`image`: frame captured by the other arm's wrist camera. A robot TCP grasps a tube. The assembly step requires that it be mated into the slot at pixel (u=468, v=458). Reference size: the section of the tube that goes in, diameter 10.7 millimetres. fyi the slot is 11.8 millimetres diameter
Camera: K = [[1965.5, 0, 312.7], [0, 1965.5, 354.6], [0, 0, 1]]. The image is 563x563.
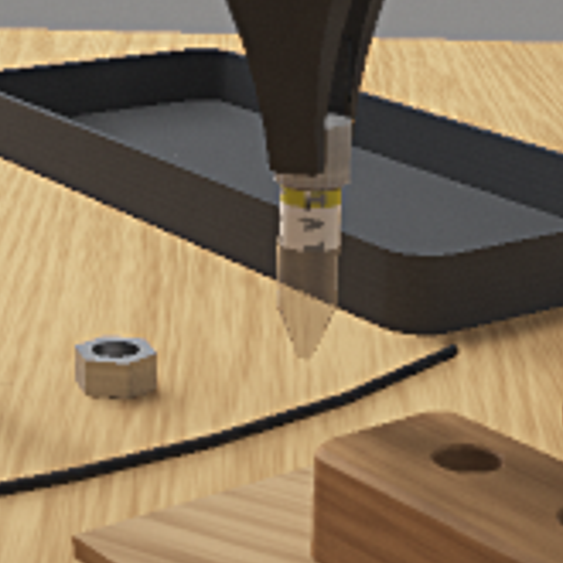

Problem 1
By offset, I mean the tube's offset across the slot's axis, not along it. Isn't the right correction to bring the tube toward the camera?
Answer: Yes
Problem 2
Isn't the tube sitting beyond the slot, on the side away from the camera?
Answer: Yes
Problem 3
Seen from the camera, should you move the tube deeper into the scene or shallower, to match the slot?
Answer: Shallower
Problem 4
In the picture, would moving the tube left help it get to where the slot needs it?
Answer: No
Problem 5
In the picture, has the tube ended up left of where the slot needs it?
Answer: Yes
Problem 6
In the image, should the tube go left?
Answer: No
